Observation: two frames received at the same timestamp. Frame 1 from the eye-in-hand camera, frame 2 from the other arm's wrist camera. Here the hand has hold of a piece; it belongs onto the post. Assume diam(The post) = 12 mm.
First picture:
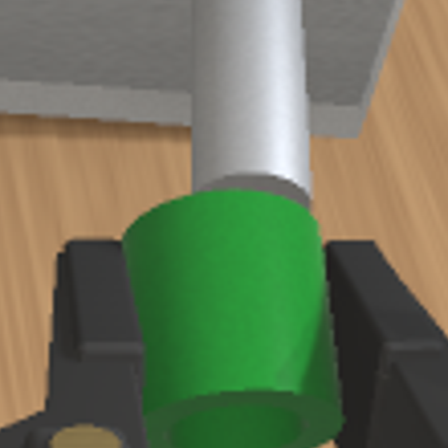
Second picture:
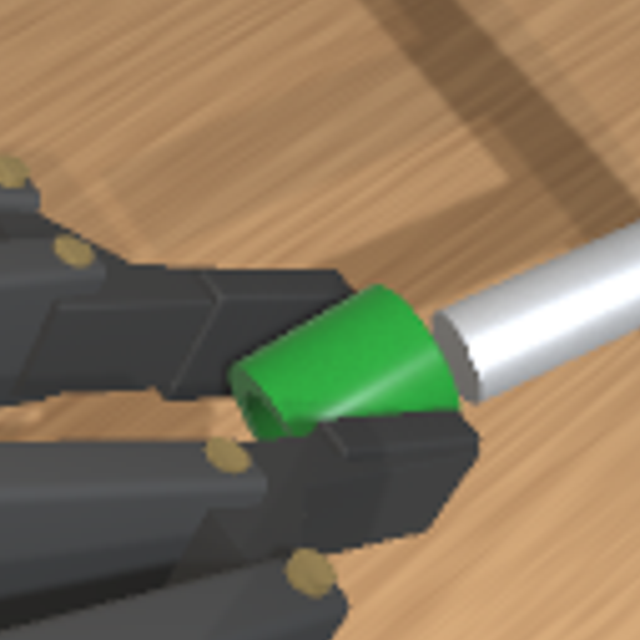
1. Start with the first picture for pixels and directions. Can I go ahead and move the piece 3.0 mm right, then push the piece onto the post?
Not yet. Swing the piece's tail end 5° left and 3° to the near side, pivoting on its leading end. Then make that move, and push it straight on.
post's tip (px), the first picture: x=251, y=207
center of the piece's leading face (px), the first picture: x=220, y=240
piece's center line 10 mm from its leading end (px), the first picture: x=228, y=334
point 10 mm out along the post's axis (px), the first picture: x=251, y=297
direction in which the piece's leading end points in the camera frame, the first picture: [0.00, -0.89, 0.47]
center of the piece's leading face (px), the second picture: x=413, y=355
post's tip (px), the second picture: x=455, y=358
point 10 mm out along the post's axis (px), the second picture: x=380, y=393
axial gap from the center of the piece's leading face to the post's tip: 3.9 mm
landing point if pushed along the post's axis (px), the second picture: x=442, y=342
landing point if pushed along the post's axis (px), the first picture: x=220, y=207
